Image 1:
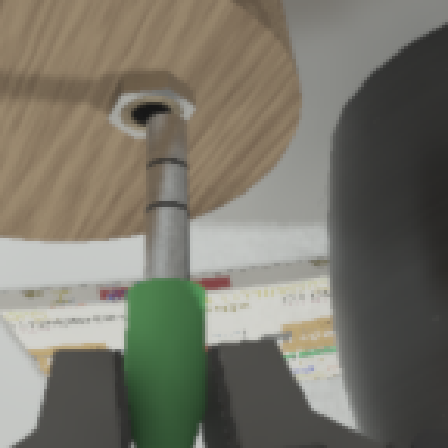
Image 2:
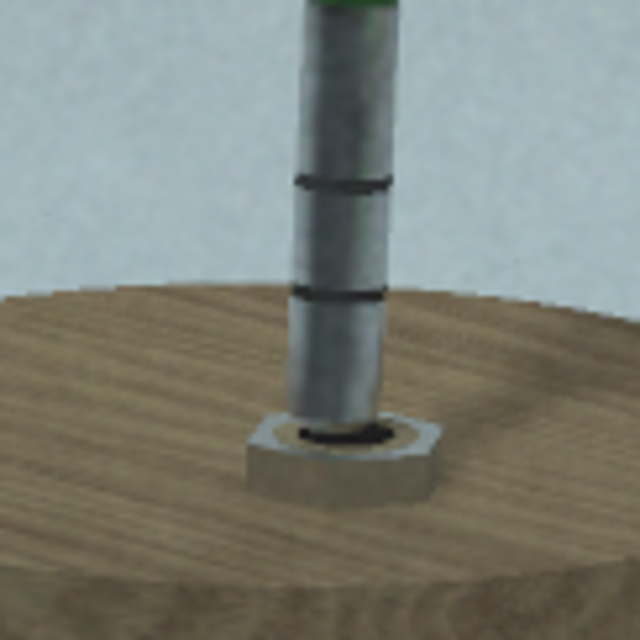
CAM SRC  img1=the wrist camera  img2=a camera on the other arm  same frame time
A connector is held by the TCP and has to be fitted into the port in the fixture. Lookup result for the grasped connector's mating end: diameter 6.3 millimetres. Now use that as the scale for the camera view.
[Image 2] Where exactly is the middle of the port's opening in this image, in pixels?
x=346, y=434
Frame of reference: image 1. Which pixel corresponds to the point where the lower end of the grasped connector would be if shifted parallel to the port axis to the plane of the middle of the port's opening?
x=166, y=114
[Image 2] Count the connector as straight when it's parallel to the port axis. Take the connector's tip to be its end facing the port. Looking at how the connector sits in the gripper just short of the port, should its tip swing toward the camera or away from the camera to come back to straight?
Its tip should swing 3° away from the camera.
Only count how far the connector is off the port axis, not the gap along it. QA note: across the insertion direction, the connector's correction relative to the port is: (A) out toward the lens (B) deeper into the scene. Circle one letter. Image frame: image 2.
B
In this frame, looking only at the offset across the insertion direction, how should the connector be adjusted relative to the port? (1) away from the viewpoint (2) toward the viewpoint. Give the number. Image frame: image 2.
1
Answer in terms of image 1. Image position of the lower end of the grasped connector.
x=167, y=120
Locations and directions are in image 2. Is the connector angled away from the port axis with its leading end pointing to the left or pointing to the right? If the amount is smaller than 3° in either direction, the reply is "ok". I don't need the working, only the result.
ok
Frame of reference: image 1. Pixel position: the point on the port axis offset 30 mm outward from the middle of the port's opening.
x=162, y=286
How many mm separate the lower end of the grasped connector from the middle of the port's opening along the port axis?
1.2 mm
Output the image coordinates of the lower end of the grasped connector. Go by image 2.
x=332, y=425
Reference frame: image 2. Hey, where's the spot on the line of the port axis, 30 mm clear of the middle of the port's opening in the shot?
x=356, y=3
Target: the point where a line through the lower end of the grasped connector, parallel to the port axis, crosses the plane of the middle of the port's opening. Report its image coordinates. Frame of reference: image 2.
x=331, y=442
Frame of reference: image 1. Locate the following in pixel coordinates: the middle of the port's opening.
x=151, y=114
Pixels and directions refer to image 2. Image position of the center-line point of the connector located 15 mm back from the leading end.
x=342, y=208
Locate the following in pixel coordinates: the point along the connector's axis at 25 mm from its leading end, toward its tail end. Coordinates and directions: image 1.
x=166, y=262
